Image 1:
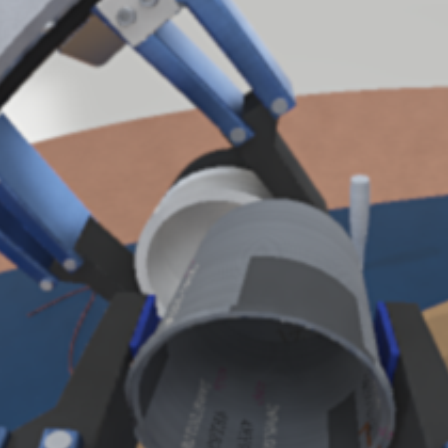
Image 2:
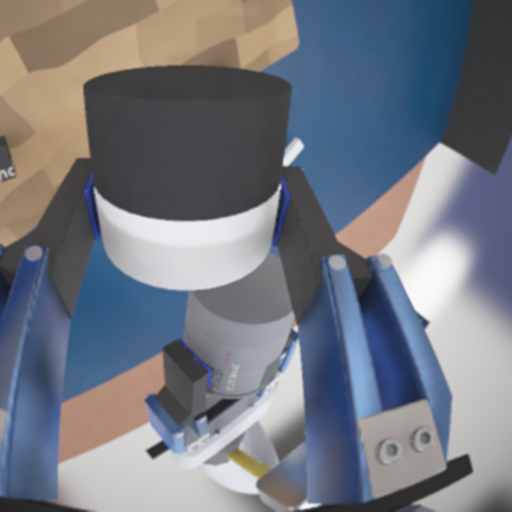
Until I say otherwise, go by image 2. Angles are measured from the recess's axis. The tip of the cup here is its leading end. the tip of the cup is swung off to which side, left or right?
right
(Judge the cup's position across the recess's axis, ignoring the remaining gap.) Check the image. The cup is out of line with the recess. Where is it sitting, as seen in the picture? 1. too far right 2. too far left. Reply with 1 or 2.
1
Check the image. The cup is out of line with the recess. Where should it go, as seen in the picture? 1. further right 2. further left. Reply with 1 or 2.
2
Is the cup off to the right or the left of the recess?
It's off to the right.
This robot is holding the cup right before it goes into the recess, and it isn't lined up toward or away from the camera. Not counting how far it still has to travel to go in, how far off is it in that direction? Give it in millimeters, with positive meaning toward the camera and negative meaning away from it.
-3.7 mm
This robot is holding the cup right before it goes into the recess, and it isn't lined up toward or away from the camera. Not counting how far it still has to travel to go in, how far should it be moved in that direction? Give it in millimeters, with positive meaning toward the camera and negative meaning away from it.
+3.7 mm
